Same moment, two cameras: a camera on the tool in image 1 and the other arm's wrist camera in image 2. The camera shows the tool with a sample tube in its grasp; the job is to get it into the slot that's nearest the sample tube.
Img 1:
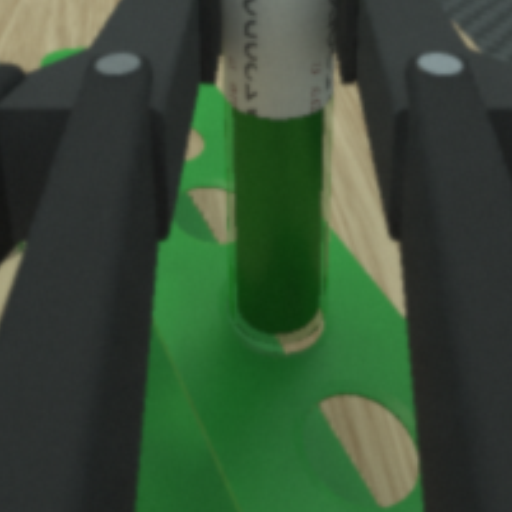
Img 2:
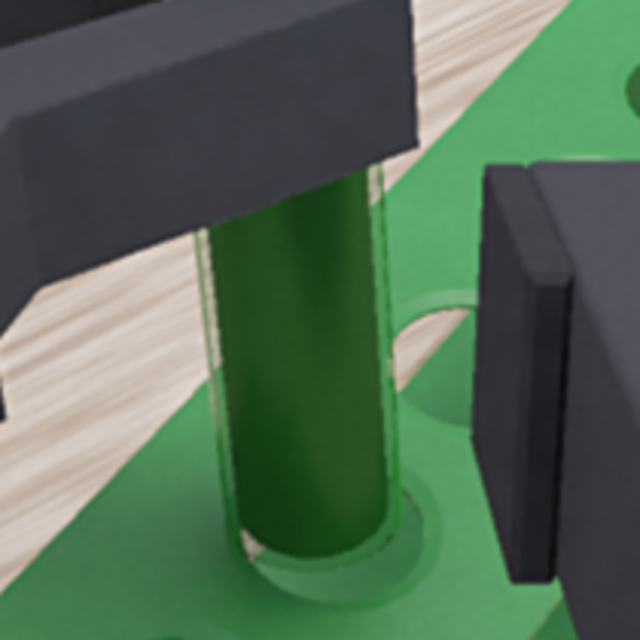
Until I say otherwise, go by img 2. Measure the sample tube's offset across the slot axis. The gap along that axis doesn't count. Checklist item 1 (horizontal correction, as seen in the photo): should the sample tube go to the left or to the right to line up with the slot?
Right

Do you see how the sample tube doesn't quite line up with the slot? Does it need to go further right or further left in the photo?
It needs to go further right.

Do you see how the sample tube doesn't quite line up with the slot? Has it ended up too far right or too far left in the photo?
It's ended up too far left.

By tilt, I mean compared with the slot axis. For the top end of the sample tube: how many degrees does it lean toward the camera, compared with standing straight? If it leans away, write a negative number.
-9°

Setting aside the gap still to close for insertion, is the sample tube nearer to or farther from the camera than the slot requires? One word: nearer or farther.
nearer

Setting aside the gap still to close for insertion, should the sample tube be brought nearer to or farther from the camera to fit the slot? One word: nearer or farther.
farther

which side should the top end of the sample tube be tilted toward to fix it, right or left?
right

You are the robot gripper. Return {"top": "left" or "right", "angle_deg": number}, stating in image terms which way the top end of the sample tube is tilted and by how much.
{"top": "left", "angle_deg": 6}
